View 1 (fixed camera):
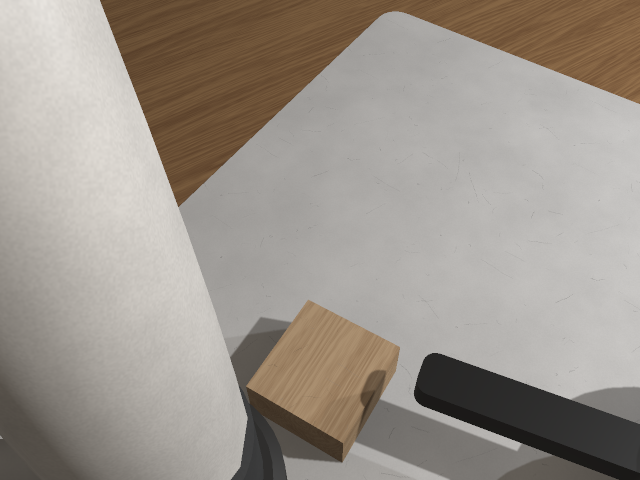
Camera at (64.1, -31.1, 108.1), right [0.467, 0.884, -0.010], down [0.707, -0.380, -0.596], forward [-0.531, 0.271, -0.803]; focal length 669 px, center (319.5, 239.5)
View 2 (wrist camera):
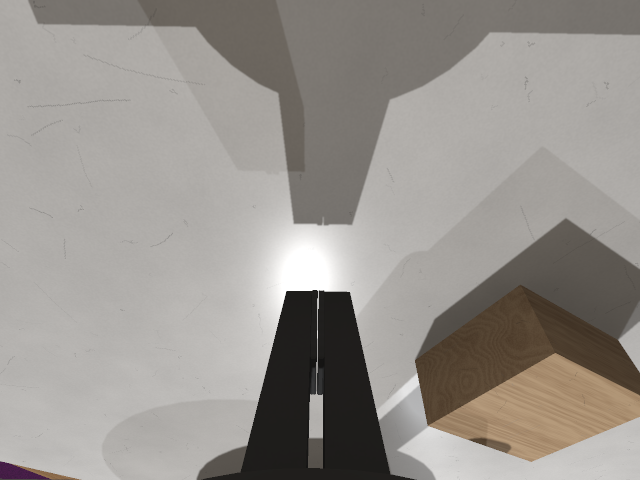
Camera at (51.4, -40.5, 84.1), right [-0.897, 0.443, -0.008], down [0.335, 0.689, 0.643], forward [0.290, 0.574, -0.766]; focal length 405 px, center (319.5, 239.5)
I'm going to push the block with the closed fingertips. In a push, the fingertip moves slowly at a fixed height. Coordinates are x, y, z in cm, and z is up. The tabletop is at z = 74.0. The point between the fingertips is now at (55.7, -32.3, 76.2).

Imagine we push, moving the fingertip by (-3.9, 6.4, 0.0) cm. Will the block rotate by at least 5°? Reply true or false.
false
